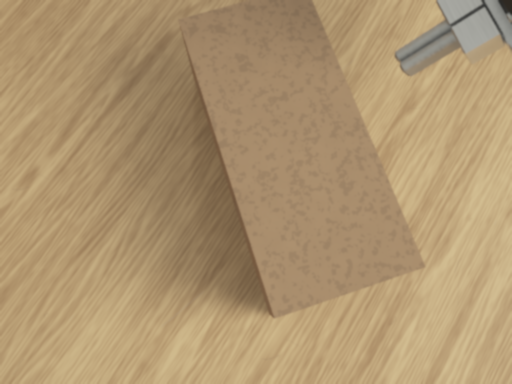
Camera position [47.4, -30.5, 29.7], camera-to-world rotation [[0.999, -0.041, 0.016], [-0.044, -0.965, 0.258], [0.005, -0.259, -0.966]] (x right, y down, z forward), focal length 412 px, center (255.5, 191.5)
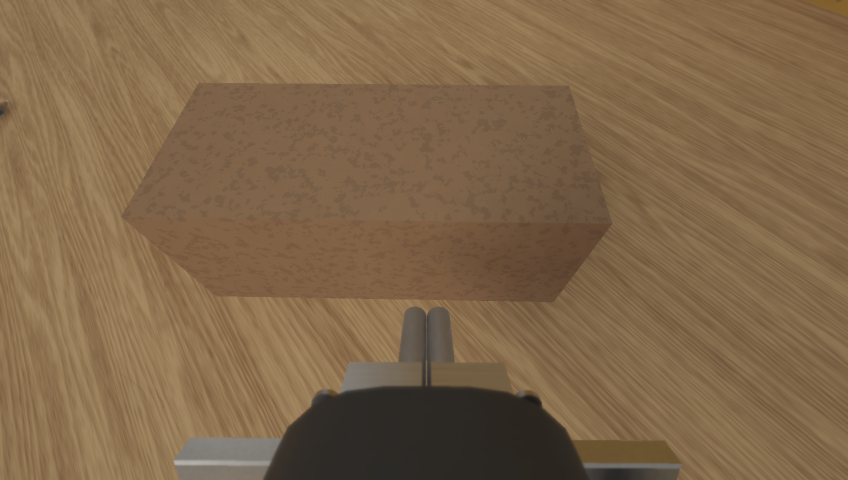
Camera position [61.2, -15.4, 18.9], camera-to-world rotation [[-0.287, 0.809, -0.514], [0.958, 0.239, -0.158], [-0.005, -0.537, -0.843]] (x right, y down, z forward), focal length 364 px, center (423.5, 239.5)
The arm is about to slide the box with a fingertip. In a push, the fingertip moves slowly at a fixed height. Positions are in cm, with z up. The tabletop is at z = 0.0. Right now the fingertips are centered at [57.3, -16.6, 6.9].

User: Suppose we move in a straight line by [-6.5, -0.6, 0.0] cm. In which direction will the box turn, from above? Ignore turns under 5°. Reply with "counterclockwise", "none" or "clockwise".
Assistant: counterclockwise
